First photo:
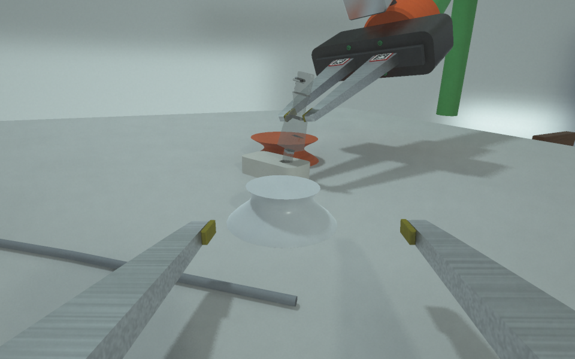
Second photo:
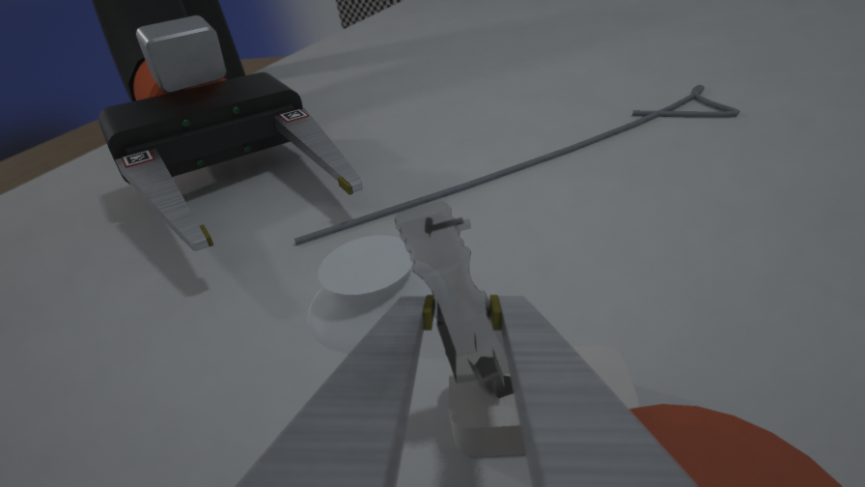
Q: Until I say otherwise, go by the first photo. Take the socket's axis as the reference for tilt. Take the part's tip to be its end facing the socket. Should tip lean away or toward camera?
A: toward
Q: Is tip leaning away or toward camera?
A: away
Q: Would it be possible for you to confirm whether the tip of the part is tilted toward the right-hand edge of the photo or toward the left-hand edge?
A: It is tilted toward the left-hand edge.
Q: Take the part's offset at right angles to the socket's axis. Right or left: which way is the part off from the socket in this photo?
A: It's off to the right.
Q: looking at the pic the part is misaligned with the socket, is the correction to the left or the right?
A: to the left
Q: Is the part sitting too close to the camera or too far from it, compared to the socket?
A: Too close
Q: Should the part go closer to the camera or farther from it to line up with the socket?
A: Farther
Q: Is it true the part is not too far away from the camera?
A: Yes
